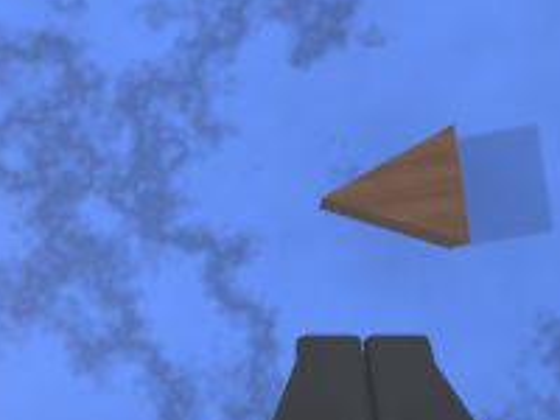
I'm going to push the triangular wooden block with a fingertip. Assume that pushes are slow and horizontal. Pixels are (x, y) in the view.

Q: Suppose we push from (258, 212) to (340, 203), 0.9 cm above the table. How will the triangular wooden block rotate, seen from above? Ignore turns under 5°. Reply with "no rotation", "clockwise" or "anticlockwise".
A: no rotation
